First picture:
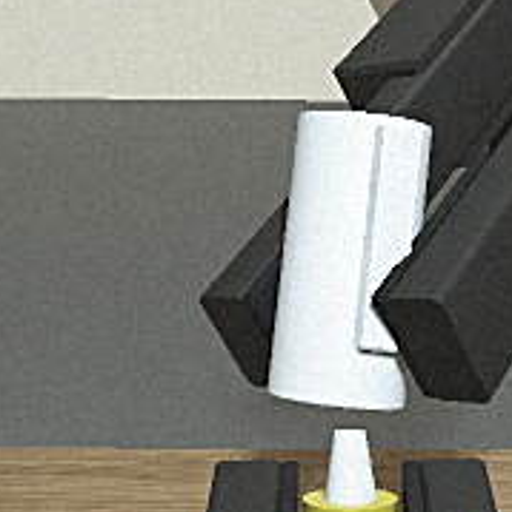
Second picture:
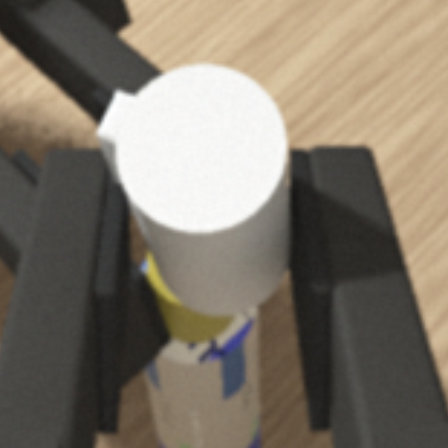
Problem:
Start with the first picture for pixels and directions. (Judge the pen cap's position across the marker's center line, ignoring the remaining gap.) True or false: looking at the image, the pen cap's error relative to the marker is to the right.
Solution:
False
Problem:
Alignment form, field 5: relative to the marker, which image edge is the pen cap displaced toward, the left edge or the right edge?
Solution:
Left edge
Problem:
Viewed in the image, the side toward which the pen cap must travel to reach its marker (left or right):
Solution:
Right
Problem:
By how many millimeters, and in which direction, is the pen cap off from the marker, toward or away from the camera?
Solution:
5.1 mm away from the camera
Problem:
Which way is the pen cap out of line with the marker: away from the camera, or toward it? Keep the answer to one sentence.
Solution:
It is out of line away from the camera.
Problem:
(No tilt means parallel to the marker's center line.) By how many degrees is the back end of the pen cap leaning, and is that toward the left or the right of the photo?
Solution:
7°, toward the right.
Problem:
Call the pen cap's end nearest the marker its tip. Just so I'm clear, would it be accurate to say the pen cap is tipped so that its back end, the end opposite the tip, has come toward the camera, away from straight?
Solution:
No
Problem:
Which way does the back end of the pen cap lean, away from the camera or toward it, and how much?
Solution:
Away from the camera, 5 degrees.
